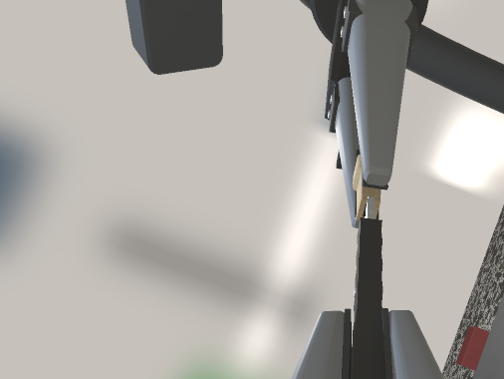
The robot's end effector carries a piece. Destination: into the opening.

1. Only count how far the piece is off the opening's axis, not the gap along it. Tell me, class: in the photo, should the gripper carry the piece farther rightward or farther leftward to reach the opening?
It should carry it farther leftward.

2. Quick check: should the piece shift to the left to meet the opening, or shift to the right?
It should shift to the left.

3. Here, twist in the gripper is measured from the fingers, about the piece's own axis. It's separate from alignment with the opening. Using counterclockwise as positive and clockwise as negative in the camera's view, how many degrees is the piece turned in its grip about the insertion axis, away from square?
-8.6°

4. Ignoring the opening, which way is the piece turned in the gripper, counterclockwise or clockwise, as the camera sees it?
It's turned clockwise in the gripper.

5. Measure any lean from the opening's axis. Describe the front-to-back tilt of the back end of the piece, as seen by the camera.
Leaning toward the camera

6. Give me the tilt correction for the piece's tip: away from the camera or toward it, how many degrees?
Toward the camera, 7.0°

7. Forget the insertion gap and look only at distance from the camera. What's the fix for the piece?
Move it away from the camera.

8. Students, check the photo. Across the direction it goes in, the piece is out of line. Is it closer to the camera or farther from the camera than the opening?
Closer
